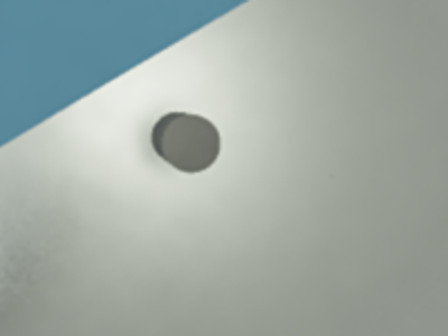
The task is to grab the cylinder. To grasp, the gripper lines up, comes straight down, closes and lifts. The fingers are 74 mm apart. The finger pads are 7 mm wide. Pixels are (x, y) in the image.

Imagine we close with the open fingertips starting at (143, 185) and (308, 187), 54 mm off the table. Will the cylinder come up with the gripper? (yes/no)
no
